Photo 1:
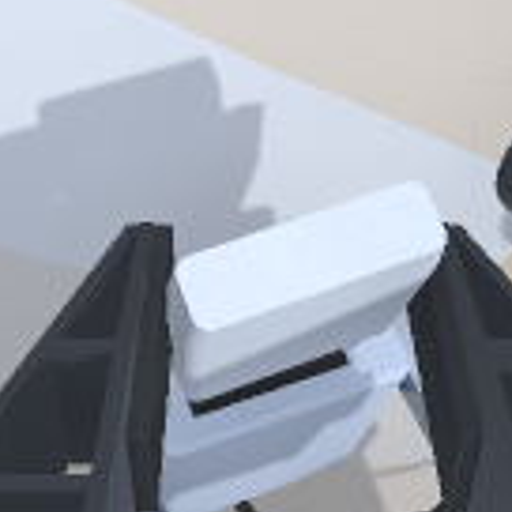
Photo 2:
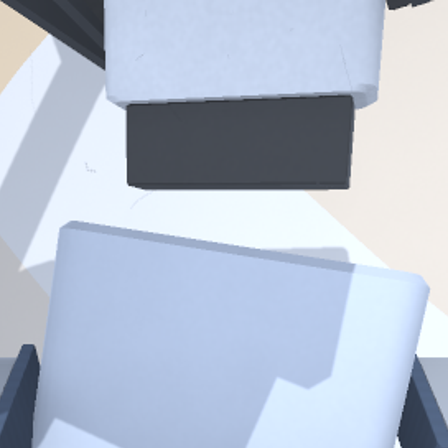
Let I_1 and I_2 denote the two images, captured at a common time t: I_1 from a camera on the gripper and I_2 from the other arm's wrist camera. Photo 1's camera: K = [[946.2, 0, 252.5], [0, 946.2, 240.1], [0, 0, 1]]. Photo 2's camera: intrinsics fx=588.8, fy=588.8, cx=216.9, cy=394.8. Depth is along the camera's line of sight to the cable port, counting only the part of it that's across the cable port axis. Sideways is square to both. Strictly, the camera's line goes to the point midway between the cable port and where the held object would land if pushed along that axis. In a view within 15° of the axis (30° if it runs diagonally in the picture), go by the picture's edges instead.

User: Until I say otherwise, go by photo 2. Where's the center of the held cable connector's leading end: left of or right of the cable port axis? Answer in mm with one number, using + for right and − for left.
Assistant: 0.0
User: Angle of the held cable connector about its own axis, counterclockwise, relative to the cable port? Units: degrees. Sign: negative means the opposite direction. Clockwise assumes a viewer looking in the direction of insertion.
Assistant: 0
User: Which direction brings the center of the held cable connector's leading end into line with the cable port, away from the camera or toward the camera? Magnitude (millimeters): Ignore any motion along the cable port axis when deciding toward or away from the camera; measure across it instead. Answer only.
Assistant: Away, 0.1 mm
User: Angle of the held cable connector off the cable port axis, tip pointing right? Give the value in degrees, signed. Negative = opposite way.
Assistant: +9
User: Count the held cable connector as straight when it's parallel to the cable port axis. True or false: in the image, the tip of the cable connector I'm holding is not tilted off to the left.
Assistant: True
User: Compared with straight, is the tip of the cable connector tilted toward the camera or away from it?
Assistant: The tip is tilted 6° away from the camera.
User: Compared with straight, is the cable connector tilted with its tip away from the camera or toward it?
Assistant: It's tilted with its tip away from the camera.
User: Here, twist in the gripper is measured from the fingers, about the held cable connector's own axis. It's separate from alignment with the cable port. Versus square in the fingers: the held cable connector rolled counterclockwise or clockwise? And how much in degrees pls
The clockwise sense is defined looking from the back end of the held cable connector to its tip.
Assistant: Counterclockwise, 22 deg
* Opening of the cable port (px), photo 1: (266, 372)
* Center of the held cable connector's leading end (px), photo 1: (274, 353)
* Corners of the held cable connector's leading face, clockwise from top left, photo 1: (184, 365), (346, 306), (362, 342), (198, 403)
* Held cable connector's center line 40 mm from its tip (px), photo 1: (310, 262)
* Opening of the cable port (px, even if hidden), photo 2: (225, 250)
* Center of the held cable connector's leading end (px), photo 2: (236, 187)
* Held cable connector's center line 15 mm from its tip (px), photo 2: (241, 48)
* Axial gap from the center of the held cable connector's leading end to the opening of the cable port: 7.4 mm
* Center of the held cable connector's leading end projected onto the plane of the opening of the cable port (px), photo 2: (225, 249)
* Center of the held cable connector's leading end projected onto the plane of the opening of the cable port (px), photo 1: (266, 372)
